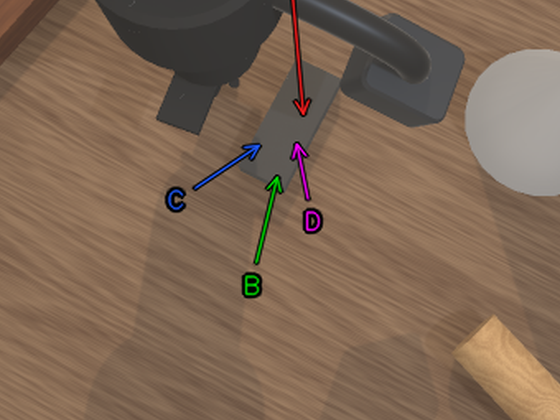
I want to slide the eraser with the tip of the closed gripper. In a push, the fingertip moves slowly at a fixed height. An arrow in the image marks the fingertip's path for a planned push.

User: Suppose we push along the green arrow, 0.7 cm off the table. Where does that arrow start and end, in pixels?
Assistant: From [256, 262] to [277, 177]

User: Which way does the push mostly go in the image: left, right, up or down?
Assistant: up

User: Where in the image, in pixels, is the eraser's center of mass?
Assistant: [290, 125]

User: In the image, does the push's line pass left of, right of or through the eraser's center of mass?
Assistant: Through it

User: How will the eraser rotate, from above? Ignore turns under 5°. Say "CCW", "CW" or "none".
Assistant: none
